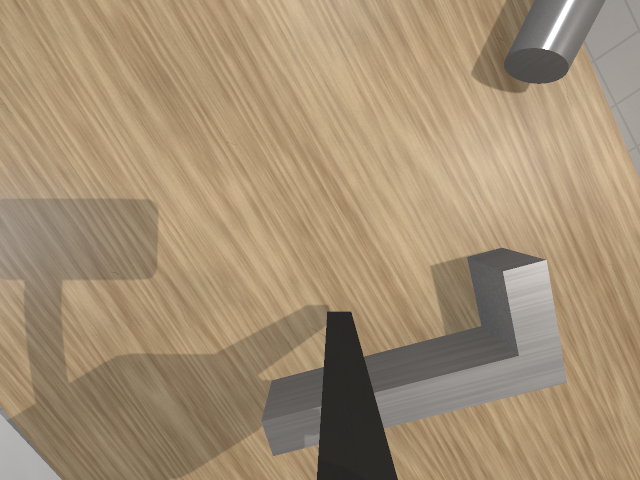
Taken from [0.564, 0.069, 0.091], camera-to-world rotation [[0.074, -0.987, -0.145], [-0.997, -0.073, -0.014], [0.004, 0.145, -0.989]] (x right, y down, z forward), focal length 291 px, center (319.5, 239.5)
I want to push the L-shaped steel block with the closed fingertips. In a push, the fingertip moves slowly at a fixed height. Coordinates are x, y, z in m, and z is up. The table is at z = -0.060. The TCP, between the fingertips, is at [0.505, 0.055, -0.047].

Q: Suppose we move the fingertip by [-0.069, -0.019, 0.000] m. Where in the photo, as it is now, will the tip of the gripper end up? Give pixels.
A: [363, 443]

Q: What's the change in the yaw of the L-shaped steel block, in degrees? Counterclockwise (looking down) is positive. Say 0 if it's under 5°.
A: 34

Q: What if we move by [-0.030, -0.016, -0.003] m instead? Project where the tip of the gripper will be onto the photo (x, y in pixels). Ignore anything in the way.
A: [364, 371]

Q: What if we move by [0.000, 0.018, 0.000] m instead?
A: [302, 315]
